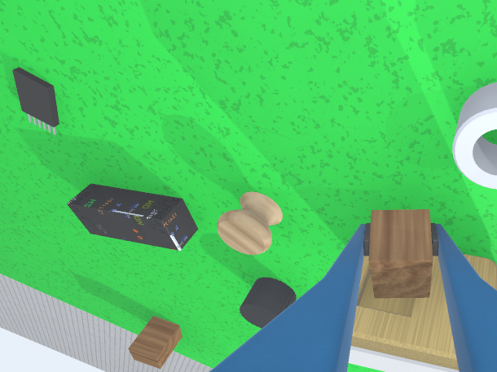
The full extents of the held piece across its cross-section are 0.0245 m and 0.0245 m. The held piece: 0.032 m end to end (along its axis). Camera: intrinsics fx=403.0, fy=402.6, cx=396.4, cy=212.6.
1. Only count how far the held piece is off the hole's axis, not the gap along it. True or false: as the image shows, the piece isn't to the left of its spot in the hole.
True
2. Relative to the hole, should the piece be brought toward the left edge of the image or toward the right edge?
It should be brought toward the left edge.
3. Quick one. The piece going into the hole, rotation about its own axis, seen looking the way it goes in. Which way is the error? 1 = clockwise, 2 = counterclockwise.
2
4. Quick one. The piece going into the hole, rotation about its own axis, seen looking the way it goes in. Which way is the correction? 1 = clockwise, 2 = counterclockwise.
1
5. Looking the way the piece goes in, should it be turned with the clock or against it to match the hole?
With it
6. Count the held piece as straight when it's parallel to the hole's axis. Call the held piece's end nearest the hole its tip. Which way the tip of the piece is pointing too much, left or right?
It points too much to the right.
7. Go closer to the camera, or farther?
Closer.
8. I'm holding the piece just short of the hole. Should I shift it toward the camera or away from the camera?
I should shift it toward the camera.
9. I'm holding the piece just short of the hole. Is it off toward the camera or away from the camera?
It's off away from the camera.
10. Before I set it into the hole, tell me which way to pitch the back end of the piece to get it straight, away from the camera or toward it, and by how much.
Away from the camera by 8°
